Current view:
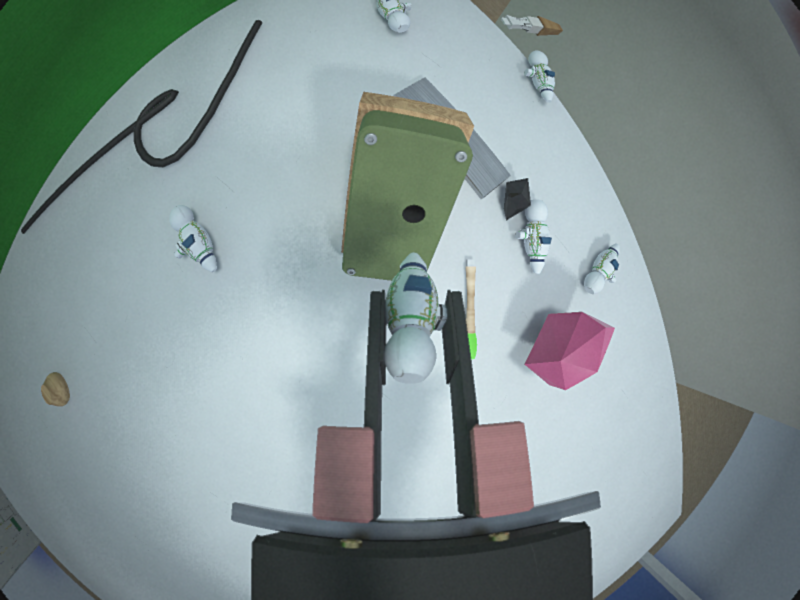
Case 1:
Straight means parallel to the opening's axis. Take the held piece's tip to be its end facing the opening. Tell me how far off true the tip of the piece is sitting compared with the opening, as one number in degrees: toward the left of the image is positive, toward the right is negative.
-4°
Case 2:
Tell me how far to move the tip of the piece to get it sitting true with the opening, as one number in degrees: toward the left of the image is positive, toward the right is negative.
4°
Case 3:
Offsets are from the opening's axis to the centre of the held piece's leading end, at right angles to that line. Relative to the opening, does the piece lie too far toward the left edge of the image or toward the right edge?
It lies too far toward the left edge.
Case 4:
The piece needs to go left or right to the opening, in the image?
Right
